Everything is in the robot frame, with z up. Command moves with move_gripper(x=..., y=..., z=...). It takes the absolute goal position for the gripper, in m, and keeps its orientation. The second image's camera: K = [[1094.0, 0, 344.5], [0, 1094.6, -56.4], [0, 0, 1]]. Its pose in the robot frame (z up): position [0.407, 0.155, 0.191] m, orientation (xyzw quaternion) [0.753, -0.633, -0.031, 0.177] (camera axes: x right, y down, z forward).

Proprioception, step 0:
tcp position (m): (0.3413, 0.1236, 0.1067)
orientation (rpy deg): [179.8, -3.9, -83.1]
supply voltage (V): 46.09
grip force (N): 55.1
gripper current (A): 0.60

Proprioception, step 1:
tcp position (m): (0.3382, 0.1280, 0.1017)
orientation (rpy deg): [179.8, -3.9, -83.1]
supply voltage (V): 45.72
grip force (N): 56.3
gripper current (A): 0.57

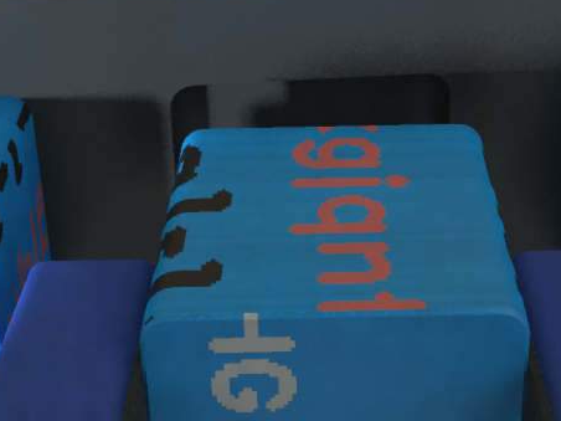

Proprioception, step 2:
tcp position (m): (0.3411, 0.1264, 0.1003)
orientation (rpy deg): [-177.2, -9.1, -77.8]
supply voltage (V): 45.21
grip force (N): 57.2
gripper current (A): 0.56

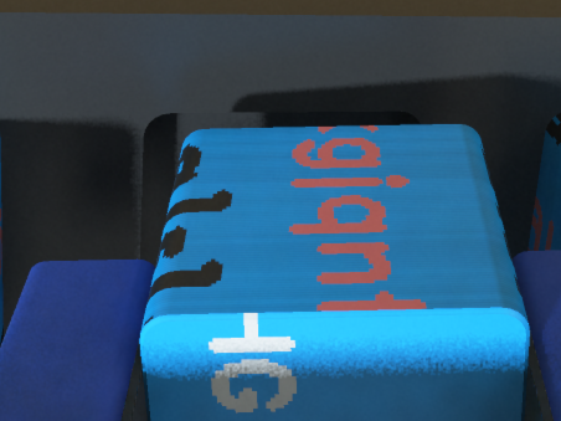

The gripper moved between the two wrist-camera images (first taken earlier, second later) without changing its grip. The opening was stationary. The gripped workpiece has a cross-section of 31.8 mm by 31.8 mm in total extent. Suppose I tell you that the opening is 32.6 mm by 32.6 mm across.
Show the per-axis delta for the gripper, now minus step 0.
(-0.0002, 0.0028, -0.0064)
